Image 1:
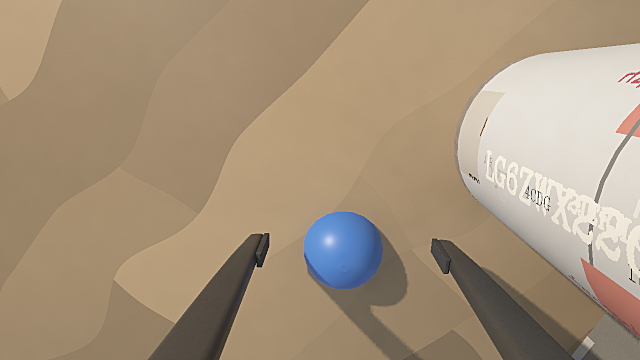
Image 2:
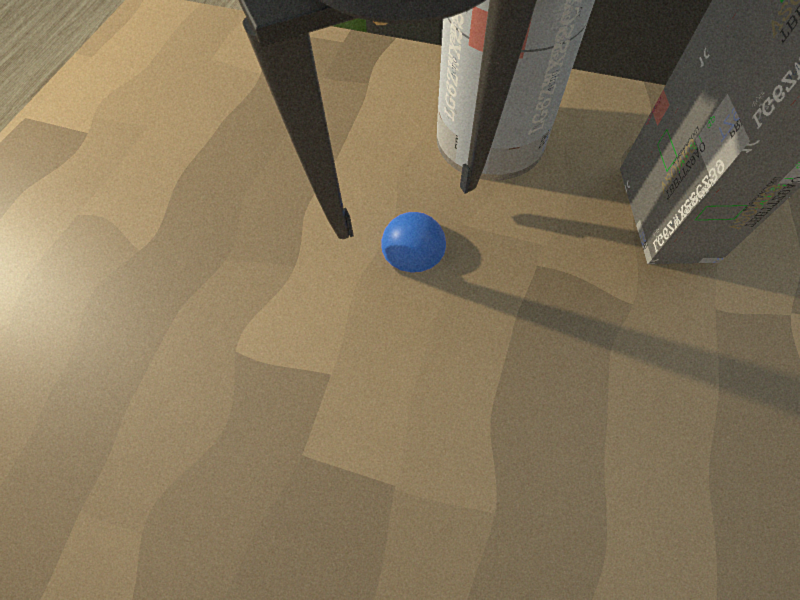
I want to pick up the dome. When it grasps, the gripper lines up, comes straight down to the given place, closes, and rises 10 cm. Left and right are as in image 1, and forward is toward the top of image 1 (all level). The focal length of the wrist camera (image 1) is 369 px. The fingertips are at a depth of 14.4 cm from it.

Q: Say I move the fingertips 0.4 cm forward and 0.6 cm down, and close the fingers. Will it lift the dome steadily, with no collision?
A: No
